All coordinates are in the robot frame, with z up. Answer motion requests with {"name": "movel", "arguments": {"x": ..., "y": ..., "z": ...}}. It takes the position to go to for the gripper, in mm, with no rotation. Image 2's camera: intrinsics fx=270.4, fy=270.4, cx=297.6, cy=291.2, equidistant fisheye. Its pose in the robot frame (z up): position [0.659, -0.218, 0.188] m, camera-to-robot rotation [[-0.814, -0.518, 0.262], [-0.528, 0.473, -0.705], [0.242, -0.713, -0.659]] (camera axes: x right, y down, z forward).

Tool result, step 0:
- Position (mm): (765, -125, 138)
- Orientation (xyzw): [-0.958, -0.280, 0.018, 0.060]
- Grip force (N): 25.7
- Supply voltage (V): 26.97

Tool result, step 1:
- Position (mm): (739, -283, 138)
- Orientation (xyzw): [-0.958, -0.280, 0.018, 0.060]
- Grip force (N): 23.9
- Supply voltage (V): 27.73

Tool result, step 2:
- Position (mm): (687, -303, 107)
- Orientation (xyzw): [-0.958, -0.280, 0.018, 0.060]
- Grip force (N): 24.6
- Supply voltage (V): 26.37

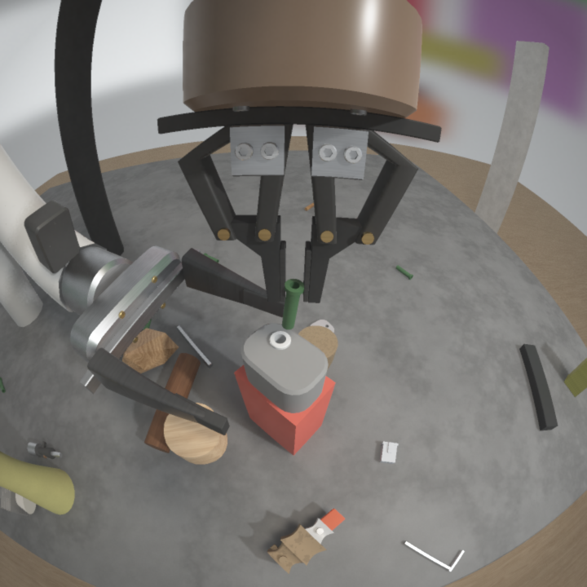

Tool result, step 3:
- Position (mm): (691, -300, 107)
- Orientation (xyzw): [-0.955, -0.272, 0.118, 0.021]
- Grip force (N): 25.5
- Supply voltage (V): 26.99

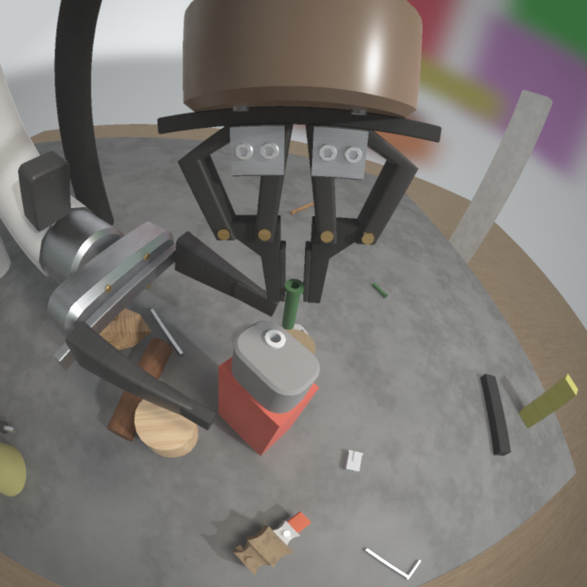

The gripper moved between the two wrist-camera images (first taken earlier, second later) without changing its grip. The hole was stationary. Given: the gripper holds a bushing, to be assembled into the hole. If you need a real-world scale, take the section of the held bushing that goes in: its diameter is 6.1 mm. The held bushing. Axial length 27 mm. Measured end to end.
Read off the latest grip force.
25.5 N
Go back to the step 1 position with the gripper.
{"name": "movel", "arguments": {"x": 739, "y": -283, "z": 138}}
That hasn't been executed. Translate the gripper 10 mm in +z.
{"name": "movel", "arguments": {"x": 691, "y": -300, "z": 117}}
